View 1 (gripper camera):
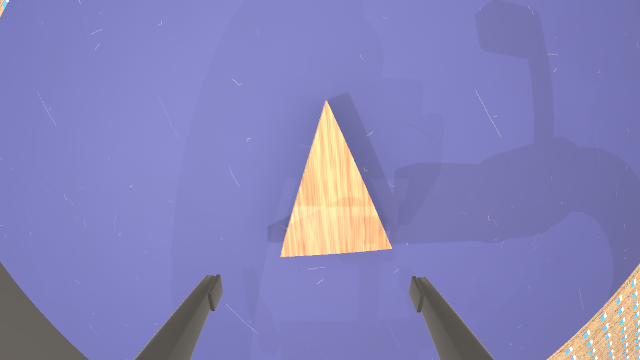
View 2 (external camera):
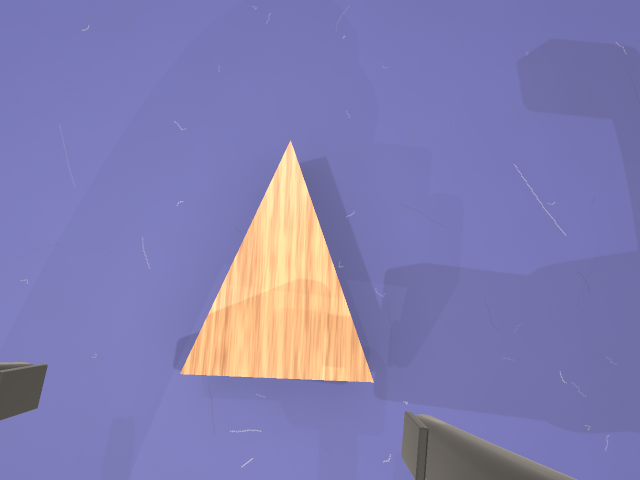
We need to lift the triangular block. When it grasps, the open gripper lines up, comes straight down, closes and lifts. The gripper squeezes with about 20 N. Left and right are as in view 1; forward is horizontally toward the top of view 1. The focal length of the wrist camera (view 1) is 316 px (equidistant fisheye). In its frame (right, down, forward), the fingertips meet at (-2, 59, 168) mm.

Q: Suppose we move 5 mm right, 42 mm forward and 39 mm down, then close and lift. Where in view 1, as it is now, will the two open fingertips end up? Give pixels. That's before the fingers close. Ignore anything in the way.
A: (239, 192) and (408, 194)

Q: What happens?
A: It's held firmly, and lifts cleanly.
